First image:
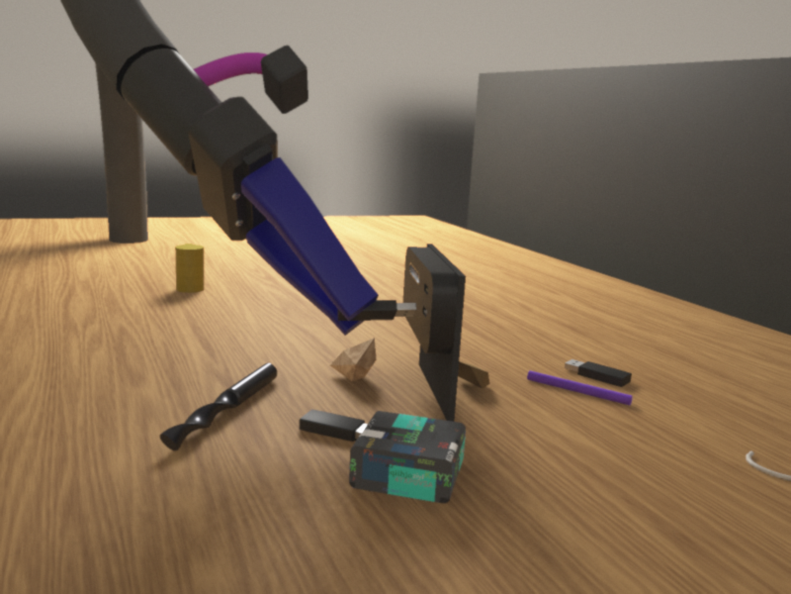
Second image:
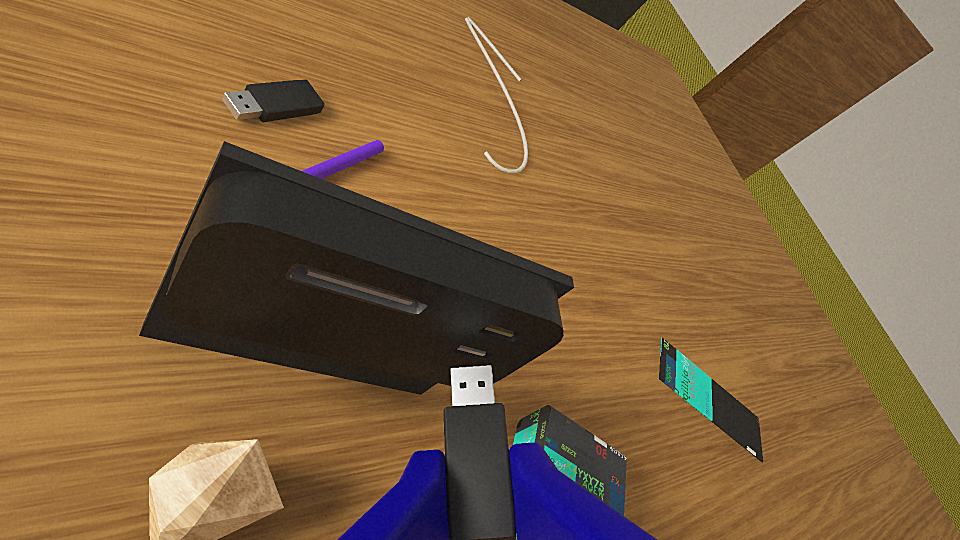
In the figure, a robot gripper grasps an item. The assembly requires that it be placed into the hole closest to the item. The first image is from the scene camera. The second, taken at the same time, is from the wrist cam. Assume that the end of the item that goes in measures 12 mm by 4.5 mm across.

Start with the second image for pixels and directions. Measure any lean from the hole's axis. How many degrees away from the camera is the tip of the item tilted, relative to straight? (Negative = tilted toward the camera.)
-2°
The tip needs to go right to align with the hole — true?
Yes
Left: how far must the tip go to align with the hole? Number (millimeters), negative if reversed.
-1
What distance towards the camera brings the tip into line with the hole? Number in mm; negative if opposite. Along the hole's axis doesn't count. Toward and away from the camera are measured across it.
-1
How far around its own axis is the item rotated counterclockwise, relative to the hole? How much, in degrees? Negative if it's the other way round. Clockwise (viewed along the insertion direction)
37
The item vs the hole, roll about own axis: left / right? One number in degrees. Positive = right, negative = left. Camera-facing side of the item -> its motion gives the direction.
-37
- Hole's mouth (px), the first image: (424, 311)
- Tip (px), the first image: (414, 309)
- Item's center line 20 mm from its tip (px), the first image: (381, 310)
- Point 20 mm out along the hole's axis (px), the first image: (391, 310)
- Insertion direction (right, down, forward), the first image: [0.99, 0.02, 0.15]
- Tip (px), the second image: (471, 369)
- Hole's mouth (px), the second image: (473, 353)
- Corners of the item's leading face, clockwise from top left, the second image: (450, 367), (491, 364), (491, 370), (451, 373)
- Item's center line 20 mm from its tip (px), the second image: (475, 437)
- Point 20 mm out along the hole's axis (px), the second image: (477, 417)
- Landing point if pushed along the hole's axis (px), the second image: (470, 351)
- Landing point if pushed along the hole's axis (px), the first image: (424, 309)
